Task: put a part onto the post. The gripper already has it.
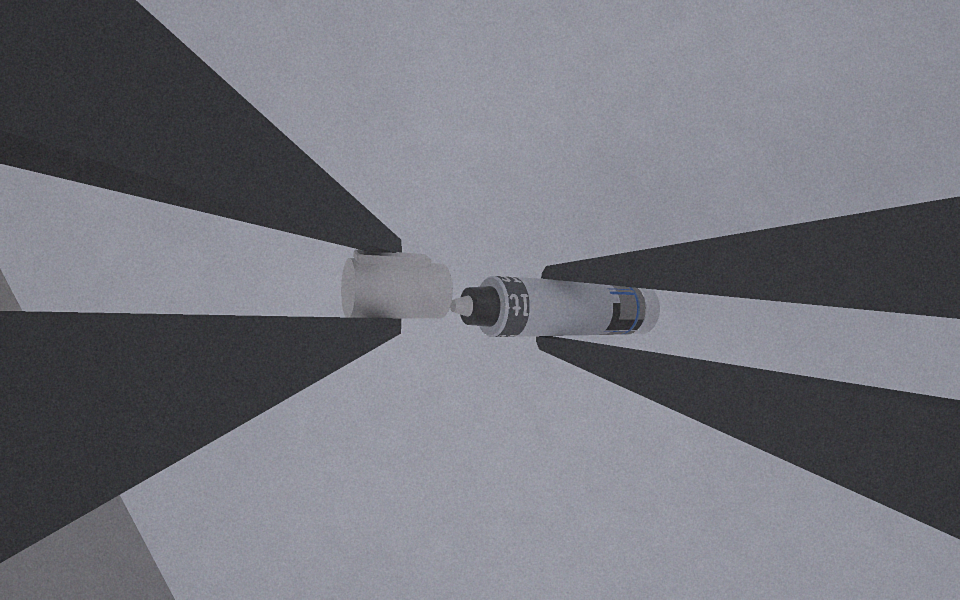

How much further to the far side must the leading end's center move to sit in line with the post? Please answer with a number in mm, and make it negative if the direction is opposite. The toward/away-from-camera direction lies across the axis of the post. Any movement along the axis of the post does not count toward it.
3
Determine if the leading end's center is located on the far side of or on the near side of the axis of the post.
near side
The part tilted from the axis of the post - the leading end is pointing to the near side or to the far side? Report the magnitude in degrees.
near side, 2°
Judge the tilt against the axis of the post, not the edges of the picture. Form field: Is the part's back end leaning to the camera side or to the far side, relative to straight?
The back end leans 2° to the far side.
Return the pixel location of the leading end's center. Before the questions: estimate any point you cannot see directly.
(441, 291)
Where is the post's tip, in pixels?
(452, 305)
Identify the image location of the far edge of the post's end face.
(450, 305)
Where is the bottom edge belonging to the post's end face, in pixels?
(452, 312)
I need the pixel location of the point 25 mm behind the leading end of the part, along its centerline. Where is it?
(362, 288)
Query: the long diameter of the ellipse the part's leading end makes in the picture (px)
55 px
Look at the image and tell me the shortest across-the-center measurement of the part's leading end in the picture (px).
22 px
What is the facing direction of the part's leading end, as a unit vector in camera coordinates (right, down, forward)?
[0.88, 0.02, 0.47]
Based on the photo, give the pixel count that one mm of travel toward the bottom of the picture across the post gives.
3.1
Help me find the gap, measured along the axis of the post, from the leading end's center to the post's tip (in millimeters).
6 mm
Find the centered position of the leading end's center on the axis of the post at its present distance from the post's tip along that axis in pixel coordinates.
(437, 305)
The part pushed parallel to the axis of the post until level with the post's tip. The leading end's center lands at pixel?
(457, 291)
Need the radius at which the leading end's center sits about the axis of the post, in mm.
5 mm
